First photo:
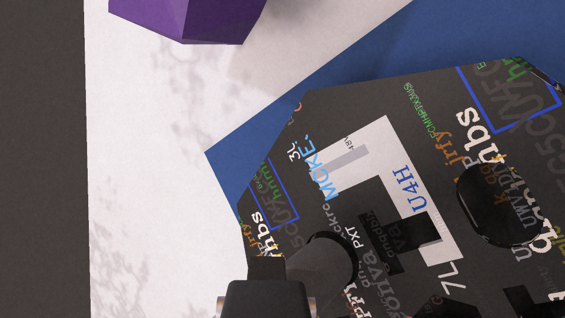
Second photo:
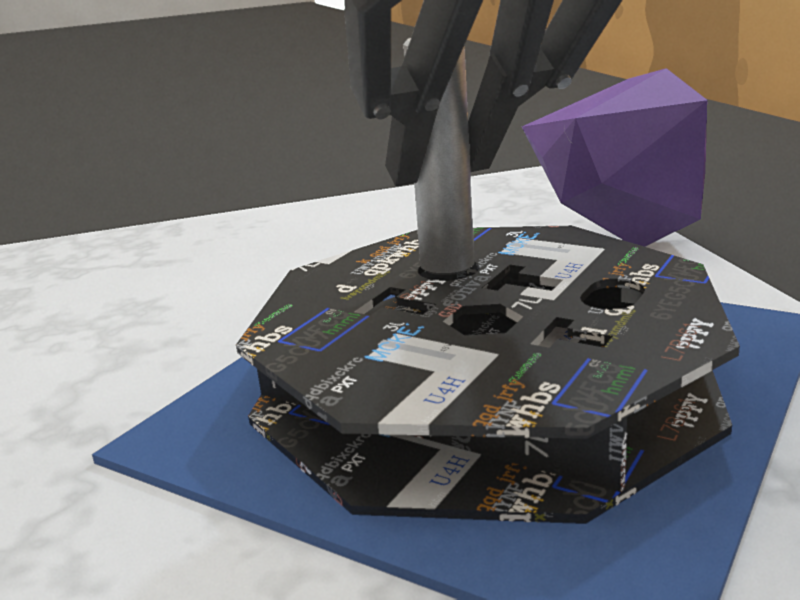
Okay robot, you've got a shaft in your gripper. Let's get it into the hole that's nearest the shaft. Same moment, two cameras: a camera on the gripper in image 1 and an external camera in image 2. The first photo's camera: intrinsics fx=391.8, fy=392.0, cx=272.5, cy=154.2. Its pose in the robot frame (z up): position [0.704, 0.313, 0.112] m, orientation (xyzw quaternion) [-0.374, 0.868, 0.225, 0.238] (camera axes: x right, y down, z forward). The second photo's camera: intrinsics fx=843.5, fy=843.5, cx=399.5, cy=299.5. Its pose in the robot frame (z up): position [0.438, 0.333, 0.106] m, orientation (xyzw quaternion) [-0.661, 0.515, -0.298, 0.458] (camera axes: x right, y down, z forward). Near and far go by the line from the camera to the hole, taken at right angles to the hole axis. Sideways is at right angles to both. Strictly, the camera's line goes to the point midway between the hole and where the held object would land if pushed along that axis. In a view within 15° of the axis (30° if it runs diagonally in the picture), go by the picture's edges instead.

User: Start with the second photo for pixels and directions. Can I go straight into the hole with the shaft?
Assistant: Yes. It's lined up and straight, so guide it straight in.
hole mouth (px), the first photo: (331, 259)
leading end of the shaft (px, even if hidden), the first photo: (329, 261)
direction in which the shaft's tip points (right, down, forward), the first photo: [0.58, -0.21, 0.78]
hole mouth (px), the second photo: (448, 268)
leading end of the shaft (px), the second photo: (447, 266)
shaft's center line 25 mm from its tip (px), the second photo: (443, 195)
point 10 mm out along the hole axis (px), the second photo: (446, 241)
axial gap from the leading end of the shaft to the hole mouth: 1.1 mm
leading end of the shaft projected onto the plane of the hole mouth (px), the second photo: (447, 269)
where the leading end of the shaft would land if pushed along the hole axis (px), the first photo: (331, 259)
